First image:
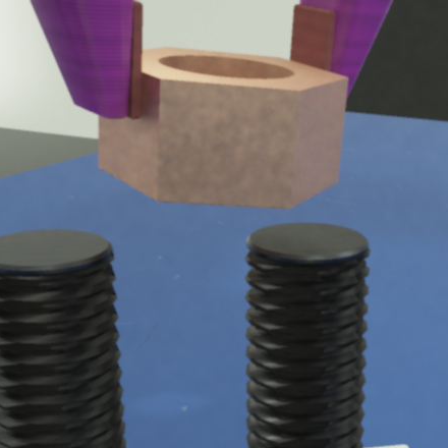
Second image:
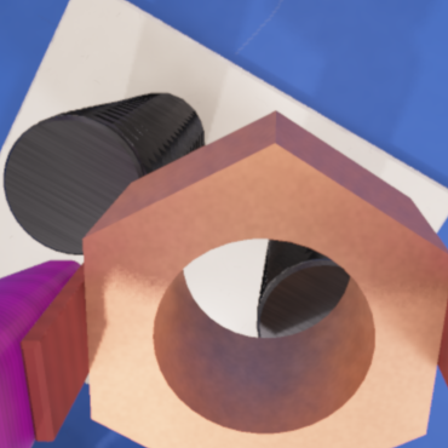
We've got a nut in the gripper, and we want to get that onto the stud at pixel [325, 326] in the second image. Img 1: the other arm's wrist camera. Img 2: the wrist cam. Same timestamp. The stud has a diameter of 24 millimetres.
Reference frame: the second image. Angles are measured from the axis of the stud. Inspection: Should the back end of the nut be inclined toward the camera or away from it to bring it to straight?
The back end should be inclined 4° toward the camera.
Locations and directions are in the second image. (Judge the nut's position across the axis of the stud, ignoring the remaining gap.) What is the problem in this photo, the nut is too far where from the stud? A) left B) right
A
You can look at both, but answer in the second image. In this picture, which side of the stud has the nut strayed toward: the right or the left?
It has strayed toward the left.
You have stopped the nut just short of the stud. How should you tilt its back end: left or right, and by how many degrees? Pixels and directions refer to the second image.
Left, 2°
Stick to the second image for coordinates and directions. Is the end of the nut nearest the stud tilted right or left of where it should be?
left
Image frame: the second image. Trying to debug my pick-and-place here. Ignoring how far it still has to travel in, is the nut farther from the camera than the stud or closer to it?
Closer
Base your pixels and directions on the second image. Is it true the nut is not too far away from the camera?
Yes
